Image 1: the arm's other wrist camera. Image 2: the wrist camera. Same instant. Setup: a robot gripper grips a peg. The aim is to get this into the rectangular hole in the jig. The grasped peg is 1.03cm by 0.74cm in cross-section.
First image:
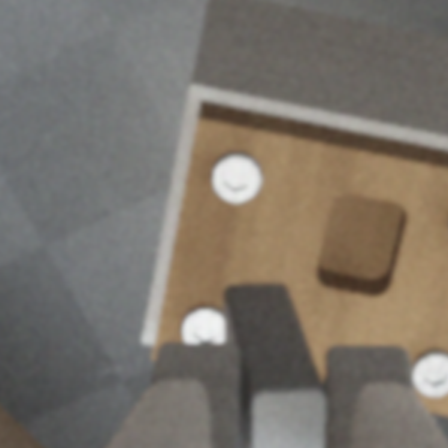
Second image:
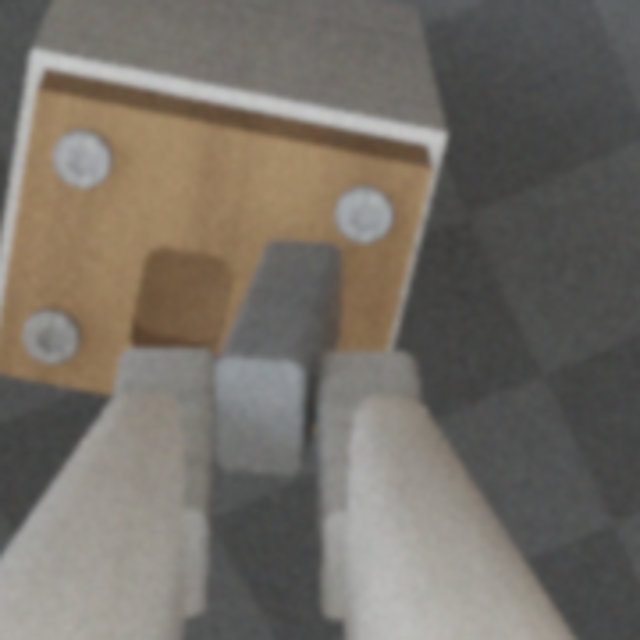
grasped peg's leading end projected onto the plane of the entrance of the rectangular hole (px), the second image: (302, 253)
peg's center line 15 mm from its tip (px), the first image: (272, 383)
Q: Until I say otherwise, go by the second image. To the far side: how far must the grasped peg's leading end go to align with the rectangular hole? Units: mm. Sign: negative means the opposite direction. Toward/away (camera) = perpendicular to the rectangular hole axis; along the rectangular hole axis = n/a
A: +6
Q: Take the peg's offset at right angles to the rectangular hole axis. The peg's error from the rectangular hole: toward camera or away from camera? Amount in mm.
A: Toward camera, 6 mm.
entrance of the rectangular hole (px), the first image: (361, 245)
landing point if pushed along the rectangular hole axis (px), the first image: (257, 291)
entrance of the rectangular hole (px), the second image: (181, 306)
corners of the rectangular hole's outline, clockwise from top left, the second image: (147, 243), (236, 260), (213, 367), (126, 351)
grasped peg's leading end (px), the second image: (302, 291)
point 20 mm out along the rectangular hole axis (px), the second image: (170, 392)
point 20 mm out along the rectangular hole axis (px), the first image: (367, 314)
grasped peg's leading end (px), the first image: (255, 325)
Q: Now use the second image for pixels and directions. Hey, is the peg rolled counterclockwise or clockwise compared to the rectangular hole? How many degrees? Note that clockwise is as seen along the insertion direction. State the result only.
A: 11° counterclockwise
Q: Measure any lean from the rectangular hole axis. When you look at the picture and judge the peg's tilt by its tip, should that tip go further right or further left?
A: The tip should go further left.
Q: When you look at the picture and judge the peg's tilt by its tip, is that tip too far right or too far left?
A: The tip is too far right.
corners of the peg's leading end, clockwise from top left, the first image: (222, 283), (289, 281), (288, 366), (222, 369)
